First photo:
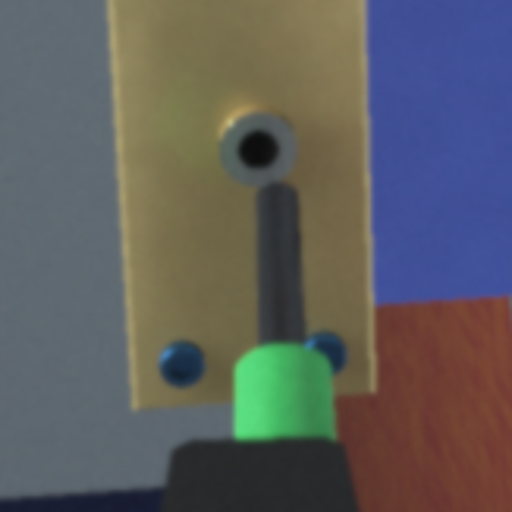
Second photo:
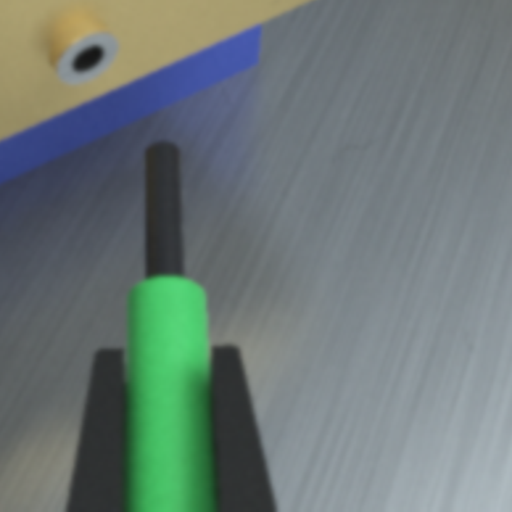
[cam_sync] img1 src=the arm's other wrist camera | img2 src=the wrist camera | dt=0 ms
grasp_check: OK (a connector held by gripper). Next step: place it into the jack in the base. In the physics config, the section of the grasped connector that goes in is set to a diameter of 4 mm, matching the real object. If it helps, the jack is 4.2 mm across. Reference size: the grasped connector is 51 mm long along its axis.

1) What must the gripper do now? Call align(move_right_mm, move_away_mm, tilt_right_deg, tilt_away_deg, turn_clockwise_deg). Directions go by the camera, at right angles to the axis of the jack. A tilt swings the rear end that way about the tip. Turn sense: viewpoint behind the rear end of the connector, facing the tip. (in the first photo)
align(-1.0, 1.5, 6, -28, 0)

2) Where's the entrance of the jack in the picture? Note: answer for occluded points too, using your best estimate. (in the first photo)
[258, 149]

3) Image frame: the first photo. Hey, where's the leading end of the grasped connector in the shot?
[276, 191]

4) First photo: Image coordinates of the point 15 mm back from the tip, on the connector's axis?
[282, 338]

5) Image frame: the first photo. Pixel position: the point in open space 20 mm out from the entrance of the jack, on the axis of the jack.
[271, 234]

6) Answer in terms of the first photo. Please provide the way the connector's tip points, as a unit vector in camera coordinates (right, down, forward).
[-0.02, -0.63, 0.77]

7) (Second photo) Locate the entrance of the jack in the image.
[88, 58]

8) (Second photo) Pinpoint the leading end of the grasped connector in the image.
[162, 149]

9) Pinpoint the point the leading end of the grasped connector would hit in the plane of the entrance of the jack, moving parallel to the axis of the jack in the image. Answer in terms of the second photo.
[100, 58]

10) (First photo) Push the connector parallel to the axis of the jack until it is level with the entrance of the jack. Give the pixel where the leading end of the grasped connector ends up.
[266, 133]
